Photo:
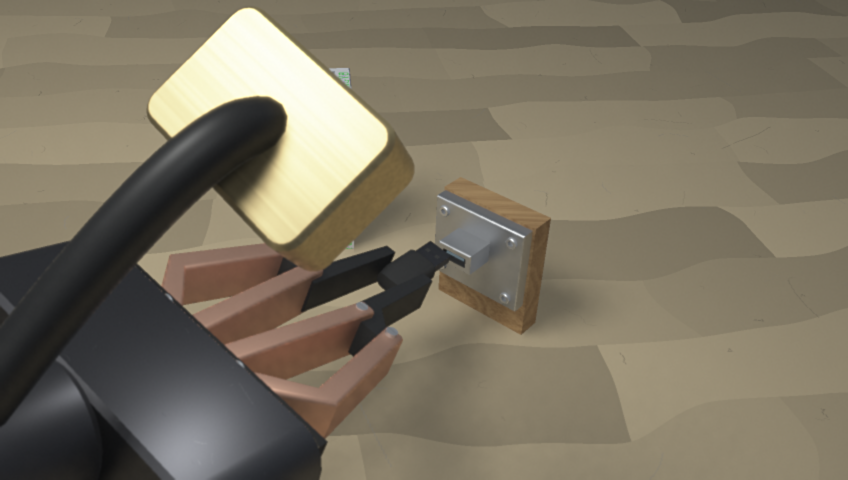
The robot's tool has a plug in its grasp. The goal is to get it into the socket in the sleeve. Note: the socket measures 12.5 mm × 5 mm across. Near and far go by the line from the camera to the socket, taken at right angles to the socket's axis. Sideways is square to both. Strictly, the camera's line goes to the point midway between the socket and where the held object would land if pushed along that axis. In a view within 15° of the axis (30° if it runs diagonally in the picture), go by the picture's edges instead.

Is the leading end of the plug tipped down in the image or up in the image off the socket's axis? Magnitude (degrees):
0.0°
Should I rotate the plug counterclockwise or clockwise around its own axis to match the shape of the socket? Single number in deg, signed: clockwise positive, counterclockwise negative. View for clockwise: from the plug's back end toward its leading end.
-11.8
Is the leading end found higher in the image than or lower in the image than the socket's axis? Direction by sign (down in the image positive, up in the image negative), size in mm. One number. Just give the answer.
-6.0
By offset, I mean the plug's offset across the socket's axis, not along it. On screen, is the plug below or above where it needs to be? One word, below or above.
above
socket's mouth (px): [454, 258]
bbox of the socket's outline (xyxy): [442, 247, 465, 268]
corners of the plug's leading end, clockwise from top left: [430, 240], [451, 255], [449, 262], [428, 247]
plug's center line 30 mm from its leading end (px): [393, 282]
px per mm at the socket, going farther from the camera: 1.5
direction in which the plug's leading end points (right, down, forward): [0.64, -0.42, 0.64]
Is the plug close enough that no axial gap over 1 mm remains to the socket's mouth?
no
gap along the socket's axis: 4.5 mm
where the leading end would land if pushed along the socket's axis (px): [446, 246]
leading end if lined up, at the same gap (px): [447, 262]
